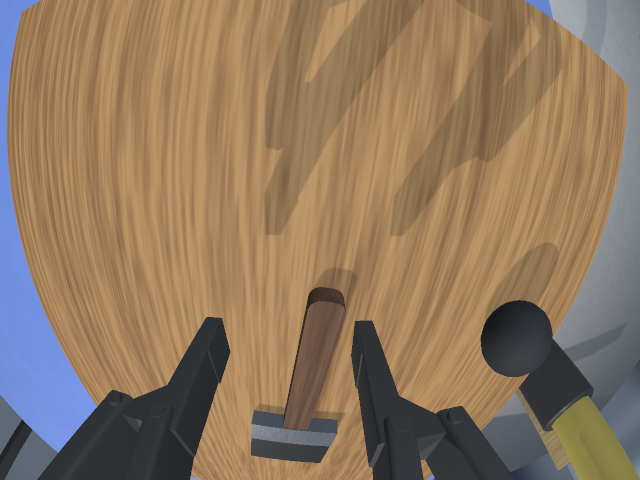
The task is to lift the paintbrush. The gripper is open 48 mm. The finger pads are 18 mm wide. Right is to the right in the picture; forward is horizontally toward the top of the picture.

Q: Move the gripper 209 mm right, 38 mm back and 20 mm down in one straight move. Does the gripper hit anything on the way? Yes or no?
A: Yes

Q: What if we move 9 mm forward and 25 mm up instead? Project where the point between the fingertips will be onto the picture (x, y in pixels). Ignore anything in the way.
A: [279, 374]

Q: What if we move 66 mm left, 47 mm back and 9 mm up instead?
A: [167, 406]

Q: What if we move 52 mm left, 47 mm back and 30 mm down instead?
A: [211, 357]
